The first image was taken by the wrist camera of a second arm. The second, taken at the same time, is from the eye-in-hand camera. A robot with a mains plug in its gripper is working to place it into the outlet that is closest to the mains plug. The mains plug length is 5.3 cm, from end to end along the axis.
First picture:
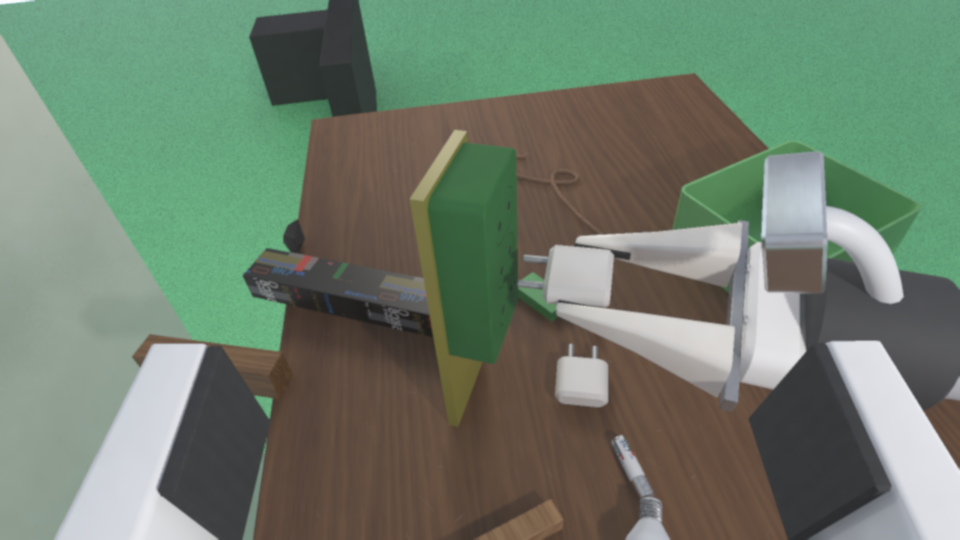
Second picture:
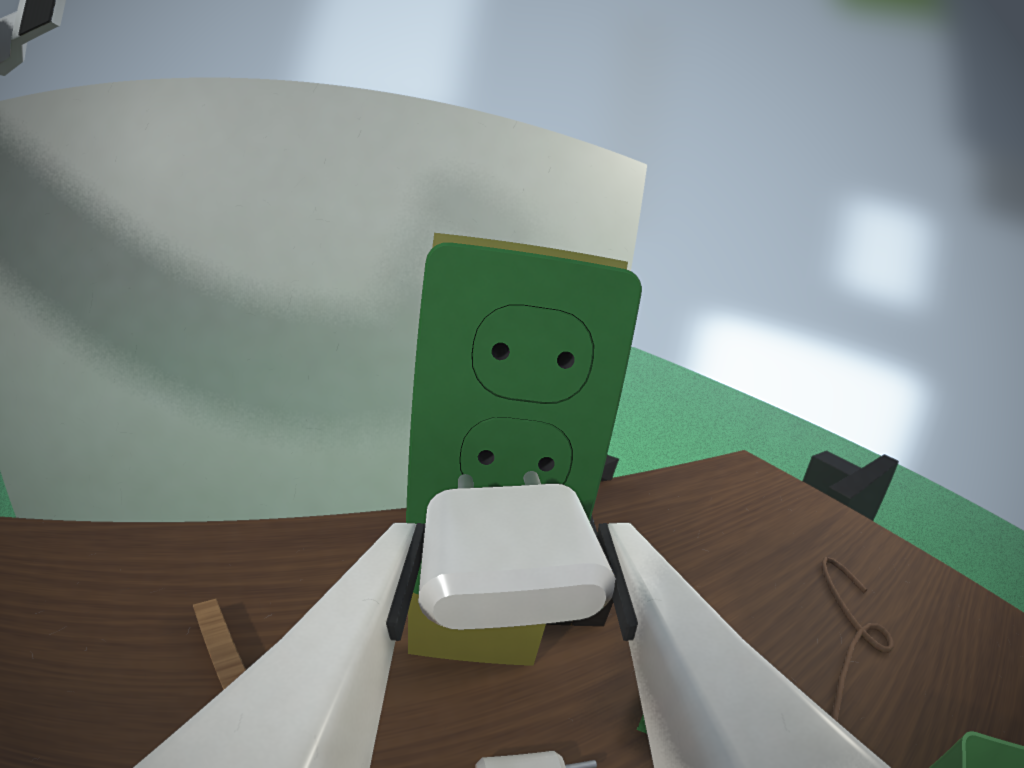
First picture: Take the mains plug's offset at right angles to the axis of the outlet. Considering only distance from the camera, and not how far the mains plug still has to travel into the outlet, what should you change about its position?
Move it farther from the camera
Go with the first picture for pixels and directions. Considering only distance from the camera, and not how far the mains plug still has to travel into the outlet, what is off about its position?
It is too close to the camera
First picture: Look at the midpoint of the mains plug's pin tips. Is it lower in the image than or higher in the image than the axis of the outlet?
lower
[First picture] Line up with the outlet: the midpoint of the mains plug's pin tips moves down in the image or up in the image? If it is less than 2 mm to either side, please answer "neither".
up
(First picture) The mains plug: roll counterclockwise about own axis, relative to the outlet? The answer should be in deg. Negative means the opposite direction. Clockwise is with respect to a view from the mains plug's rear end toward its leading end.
8.1
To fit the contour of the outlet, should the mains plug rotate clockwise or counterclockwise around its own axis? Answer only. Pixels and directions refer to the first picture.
clockwise
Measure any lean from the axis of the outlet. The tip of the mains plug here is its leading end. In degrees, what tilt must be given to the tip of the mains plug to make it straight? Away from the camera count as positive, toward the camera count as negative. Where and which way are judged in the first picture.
+2.6°
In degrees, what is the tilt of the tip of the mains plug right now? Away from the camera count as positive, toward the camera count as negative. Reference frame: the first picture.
-2.6°
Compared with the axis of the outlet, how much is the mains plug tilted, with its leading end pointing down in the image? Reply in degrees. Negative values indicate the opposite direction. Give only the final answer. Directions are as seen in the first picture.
3.8
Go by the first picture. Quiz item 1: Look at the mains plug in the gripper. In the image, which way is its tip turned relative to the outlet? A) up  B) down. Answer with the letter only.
B
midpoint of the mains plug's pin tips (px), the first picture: (520,270)
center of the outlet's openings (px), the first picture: (505,260)
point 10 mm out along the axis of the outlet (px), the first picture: (522,262)
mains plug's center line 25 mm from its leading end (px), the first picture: (562,274)
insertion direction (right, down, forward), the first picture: [-0.95, -0.17, 0.25]
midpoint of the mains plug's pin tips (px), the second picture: (498,478)
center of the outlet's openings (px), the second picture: (516,461)
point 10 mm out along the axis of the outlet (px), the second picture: (517,476)
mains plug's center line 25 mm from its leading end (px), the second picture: (506,527)
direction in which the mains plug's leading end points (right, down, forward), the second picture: [-0.11, -0.29, 0.95]
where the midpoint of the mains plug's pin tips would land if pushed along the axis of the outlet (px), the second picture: (498,462)
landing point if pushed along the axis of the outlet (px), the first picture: (503,267)
